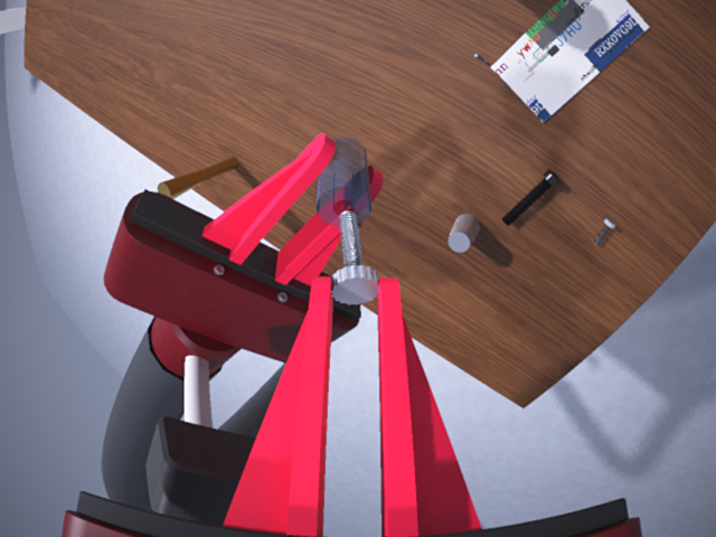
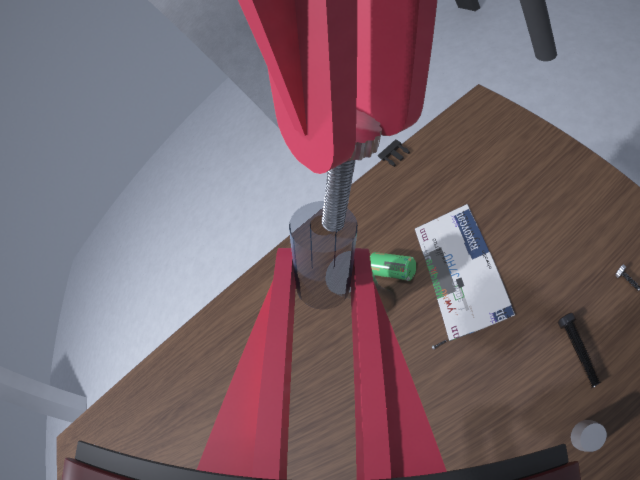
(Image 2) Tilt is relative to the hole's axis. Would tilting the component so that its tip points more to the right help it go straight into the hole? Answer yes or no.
yes
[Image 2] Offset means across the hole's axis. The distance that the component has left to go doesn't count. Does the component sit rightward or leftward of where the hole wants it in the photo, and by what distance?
Rightward, 2.6 mm
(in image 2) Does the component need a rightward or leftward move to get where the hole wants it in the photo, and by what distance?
Leftward, 2.6 mm
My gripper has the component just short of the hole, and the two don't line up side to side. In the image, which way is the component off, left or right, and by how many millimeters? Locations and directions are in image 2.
Right, 2.6 mm
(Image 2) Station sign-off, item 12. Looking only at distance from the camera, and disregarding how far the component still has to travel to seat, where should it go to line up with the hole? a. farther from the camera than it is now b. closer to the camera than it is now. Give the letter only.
a
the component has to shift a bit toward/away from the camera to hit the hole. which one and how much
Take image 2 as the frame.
away, 1.1 mm
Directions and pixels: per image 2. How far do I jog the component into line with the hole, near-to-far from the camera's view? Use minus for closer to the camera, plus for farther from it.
+1.1 mm
